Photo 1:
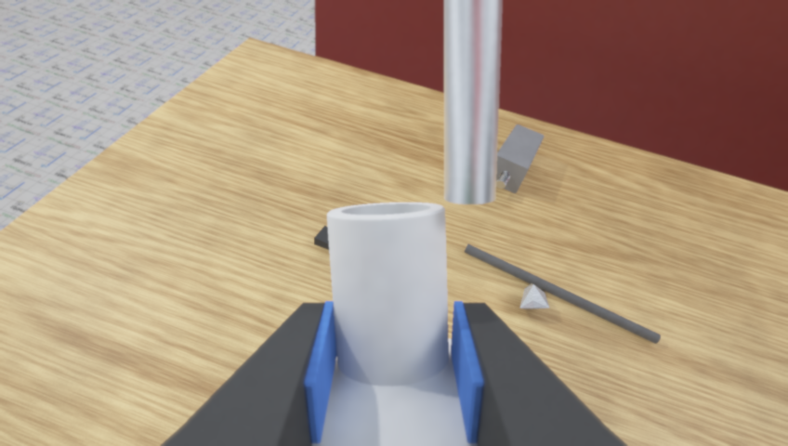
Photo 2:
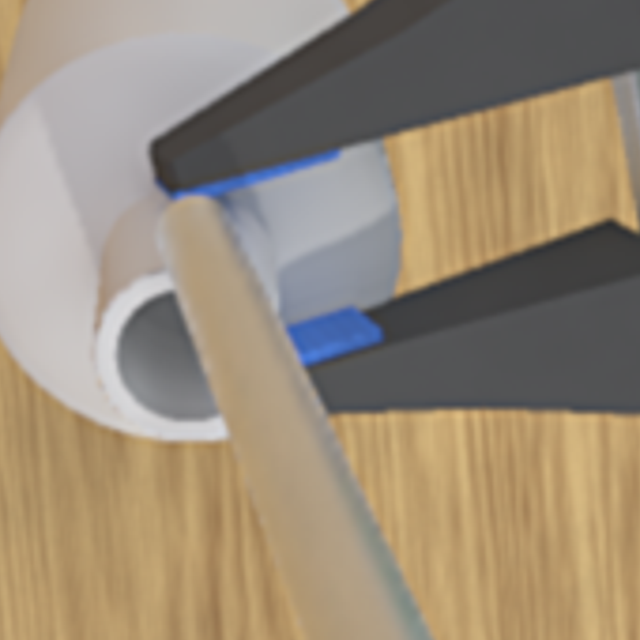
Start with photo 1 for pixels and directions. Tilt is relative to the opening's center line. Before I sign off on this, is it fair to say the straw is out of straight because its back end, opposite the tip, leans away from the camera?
No
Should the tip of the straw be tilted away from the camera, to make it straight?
No
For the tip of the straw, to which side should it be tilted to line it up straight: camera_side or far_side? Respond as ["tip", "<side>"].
["tip", "camera_side"]
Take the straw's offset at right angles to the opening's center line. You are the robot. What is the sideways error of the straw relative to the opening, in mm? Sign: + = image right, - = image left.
+16.0 mm
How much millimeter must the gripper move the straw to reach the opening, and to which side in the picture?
16.0 mm to the left
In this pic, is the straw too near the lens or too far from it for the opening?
Too near
